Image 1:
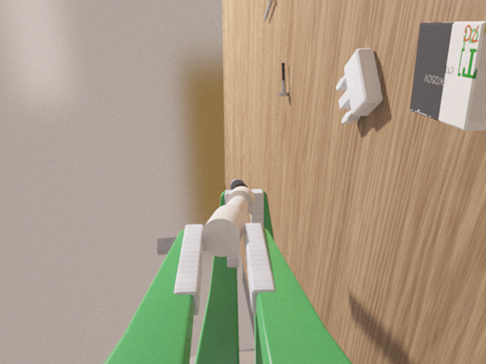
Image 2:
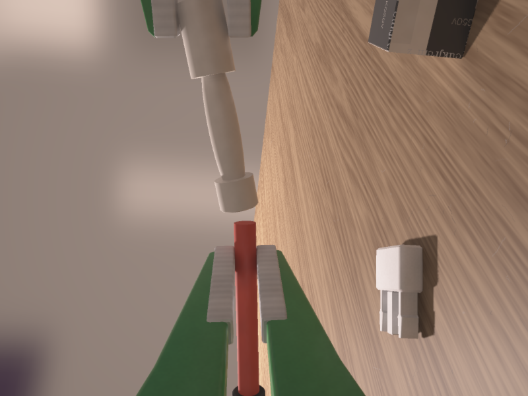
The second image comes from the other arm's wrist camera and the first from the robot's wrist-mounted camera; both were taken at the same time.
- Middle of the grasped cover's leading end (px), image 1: [242, 198]
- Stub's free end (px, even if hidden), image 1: [245, 200]
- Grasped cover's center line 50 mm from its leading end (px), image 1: [224, 230]
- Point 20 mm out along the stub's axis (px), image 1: [247, 204]
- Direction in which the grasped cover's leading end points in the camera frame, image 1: [0.12, -0.17, 0.98]
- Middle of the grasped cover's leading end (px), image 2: [239, 206]
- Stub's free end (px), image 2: [244, 222]
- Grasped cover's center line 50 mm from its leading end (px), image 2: [205, 33]
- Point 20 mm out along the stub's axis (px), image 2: [243, 155]
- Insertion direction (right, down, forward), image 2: [0.02, 0.99, 0.13]
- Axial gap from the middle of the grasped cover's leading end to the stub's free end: 5 mm
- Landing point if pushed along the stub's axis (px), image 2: [239, 222]
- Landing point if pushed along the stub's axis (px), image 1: [241, 198]
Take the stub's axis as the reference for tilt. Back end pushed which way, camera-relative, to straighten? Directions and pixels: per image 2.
Away from the camera.
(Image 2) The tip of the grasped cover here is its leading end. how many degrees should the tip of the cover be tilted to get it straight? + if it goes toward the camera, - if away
+7°
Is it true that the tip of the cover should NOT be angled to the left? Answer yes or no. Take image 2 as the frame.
no
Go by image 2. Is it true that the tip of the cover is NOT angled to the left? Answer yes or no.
yes
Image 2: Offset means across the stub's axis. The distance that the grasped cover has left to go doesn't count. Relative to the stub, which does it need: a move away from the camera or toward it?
toward
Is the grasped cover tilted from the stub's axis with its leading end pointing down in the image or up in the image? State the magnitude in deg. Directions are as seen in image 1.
Up, 7°
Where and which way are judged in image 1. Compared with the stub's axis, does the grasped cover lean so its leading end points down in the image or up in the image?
Up
